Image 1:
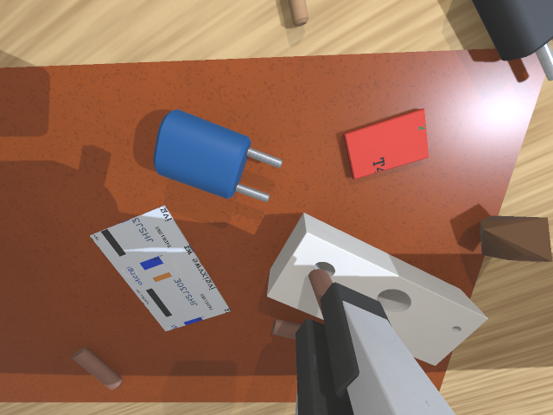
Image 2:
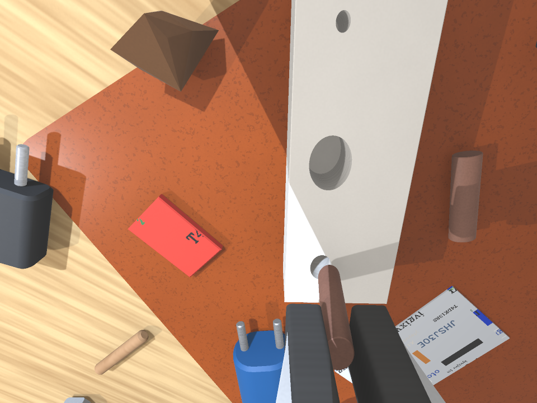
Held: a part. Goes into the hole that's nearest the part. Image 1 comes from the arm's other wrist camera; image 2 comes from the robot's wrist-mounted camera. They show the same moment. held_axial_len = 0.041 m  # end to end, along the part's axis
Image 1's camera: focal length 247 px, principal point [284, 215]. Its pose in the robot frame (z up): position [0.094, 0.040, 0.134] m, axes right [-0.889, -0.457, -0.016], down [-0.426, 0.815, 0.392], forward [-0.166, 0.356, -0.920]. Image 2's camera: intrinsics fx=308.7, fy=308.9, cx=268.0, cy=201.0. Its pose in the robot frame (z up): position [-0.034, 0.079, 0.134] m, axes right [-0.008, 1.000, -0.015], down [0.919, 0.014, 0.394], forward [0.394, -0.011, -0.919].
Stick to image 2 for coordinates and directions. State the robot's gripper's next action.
Swing the part's rear end 4° right and 7° away from the camera, pivoting on its tip. Move the part 2.1 mm left and 2.8 mm towards the camera. Then slide it straight in.
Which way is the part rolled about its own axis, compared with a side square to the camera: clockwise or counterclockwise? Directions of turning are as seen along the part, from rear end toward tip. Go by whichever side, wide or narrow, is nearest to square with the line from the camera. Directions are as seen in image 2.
clockwise
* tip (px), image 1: [319, 276]
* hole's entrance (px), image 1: [324, 269]
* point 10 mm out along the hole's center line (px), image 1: [327, 281]
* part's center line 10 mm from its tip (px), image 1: [324, 288]
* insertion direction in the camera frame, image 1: [0.02, -0.39, 0.92]
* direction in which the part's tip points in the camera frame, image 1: [-0.12, -0.34, 0.93]
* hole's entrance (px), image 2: [321, 267]
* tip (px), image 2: [328, 277]
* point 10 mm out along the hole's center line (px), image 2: [324, 282]
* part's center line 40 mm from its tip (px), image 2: [338, 350]
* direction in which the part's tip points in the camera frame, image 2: [0.12, -0.30, 0.95]
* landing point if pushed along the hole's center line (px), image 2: [327, 271]
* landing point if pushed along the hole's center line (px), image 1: [318, 272]
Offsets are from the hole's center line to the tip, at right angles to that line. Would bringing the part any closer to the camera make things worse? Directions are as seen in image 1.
No
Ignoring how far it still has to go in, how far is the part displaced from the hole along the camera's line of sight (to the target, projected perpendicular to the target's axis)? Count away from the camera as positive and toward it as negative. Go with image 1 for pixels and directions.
+0.8 mm
